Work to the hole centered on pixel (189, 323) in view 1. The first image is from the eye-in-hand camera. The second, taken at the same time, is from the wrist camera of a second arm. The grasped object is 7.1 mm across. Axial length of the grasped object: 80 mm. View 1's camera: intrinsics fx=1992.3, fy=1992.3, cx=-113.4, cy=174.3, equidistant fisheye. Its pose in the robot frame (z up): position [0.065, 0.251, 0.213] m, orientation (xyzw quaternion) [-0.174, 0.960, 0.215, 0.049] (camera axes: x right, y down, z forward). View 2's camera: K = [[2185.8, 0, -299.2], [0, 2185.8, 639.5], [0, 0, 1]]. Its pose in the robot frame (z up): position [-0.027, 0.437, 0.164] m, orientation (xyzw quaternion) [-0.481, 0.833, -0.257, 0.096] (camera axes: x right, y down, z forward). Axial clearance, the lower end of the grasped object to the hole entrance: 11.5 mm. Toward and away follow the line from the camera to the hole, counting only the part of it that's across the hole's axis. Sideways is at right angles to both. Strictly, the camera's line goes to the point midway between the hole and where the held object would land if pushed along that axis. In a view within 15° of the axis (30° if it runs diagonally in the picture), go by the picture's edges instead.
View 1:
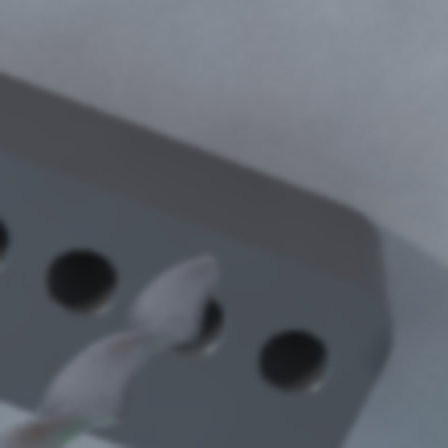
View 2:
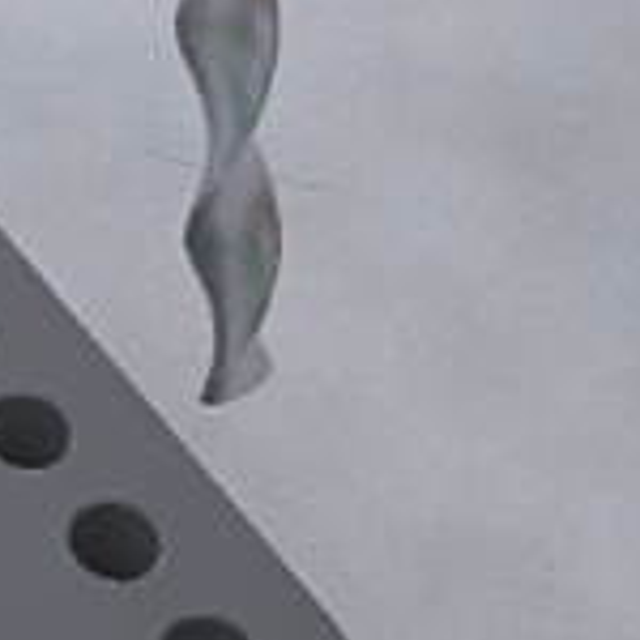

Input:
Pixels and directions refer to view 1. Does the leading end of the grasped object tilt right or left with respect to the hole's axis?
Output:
right

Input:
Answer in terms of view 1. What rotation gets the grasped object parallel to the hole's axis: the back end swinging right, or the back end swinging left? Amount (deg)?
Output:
right, 21 degrees

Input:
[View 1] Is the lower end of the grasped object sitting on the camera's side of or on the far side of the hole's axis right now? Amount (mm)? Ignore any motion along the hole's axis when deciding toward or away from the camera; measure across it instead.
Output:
camera's side, 11 mm
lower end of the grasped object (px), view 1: (200, 284)
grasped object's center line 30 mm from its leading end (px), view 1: (70, 416)
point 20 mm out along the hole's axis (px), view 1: (182, 416)
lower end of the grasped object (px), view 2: (235, 383)
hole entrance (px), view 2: (116, 540)
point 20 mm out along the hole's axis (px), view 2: (184, 386)
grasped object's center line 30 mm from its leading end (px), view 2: (227, 45)
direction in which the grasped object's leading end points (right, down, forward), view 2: [0.19, 0.69, 0.69]
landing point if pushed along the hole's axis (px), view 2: (194, 469)
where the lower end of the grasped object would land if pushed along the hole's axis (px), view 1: (203, 235)

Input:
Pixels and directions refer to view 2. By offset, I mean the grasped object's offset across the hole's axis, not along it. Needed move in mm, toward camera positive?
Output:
10 mm

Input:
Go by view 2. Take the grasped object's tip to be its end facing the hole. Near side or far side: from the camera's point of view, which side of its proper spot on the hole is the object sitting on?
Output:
Far side
